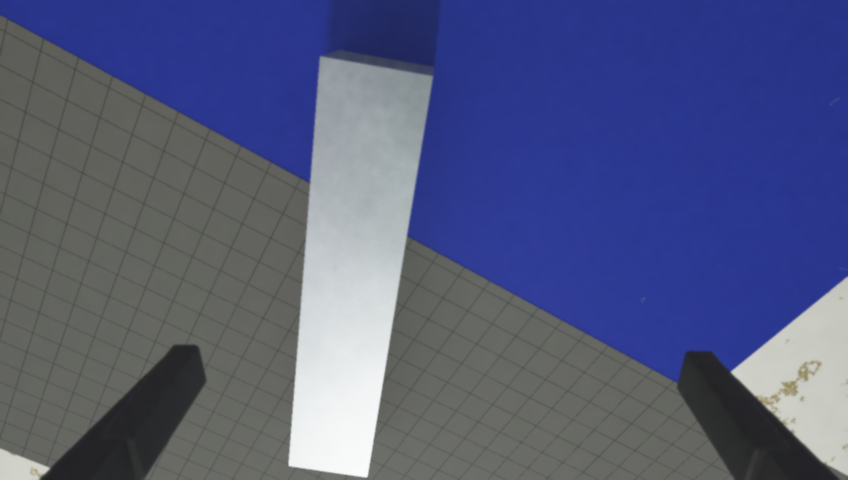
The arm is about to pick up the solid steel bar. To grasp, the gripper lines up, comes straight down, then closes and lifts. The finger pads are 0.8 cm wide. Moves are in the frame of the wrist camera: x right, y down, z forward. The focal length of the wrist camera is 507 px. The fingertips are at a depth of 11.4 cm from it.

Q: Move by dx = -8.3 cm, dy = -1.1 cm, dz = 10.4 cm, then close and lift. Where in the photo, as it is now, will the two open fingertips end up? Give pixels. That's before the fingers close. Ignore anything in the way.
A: (117, 279) and (363, 281)

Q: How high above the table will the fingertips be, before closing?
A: 1.2 cm

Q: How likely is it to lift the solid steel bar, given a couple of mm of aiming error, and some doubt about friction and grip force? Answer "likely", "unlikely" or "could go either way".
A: unlikely
